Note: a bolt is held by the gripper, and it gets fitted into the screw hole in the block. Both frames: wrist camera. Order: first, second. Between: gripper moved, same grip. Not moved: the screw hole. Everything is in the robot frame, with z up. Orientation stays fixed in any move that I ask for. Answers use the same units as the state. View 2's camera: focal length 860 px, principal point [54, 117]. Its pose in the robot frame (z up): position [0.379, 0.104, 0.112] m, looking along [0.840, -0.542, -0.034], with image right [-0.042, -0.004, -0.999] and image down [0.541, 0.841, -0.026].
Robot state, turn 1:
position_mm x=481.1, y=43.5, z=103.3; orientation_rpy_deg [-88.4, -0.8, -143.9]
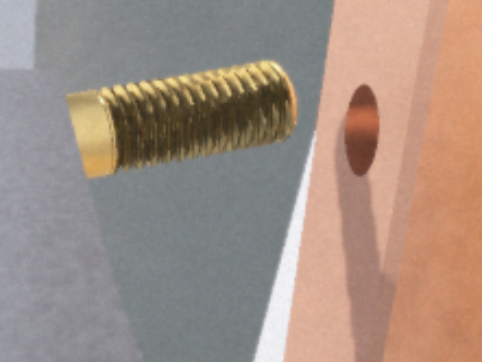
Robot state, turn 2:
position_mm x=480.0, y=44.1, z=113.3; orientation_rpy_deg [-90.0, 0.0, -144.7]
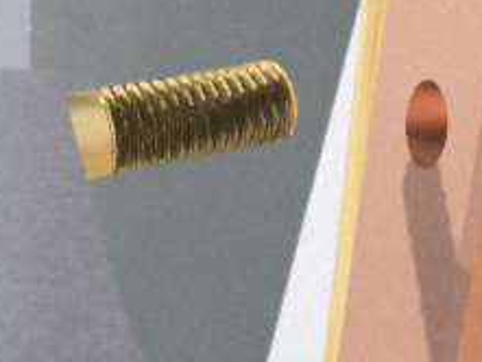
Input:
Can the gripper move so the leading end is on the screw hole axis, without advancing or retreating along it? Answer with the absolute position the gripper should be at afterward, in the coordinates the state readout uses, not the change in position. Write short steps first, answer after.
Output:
Now at x=480.0, y=44.1, z=113.3
Move by x=-1.8, y=4.5, z=0.0
x: 480.0 - 1.8 = 478.2
y: 44.1 + 4.5 = 48.6
z: 113.3 + 0.0 = 113.3
So: x=478.2, y=48.6, z=113.3
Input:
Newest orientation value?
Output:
[-90.0, 0.0, -144.7]
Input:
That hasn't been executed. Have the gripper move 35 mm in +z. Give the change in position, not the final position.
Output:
x=0.0, y=0.0, z=35.0
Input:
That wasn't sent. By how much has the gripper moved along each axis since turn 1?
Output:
x=-1.1, y=0.6, z=10.0
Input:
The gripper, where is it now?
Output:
x=480.0, y=44.1, z=113.3
